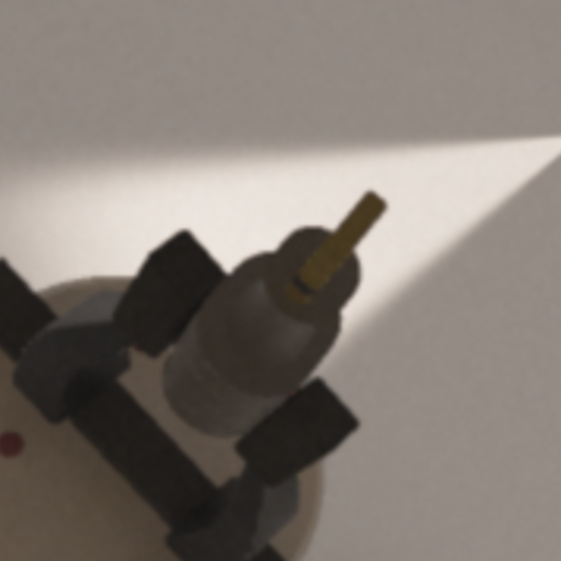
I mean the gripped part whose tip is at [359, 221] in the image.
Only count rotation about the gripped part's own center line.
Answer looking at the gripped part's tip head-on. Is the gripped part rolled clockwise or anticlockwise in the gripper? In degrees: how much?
Anticlockwise, 10 degrees
